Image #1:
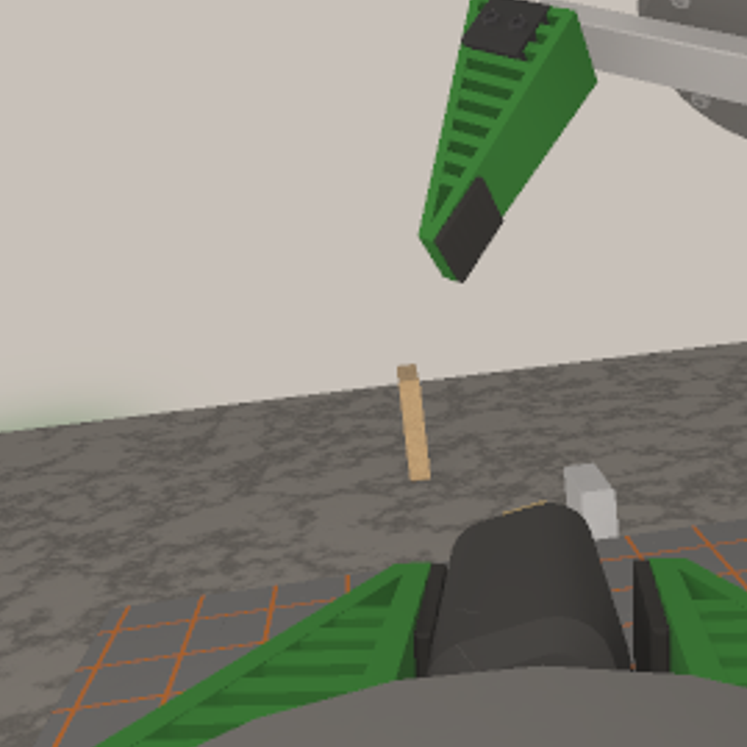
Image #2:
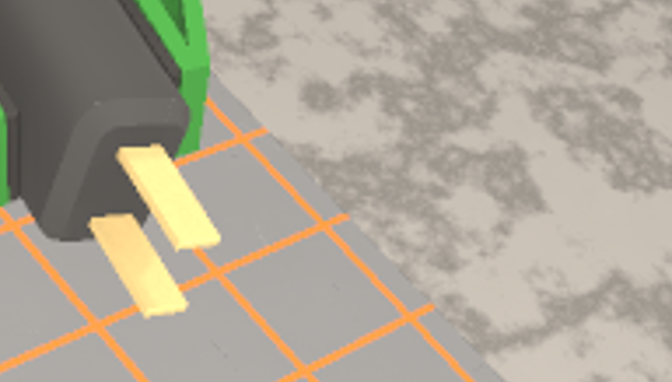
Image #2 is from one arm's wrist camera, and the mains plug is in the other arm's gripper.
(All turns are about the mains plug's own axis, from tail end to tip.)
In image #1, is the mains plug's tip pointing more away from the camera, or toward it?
away

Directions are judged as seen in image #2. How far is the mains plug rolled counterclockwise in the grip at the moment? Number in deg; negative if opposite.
-16.2

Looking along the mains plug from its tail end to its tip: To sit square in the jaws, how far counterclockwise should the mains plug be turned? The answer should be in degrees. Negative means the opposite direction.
-16.2
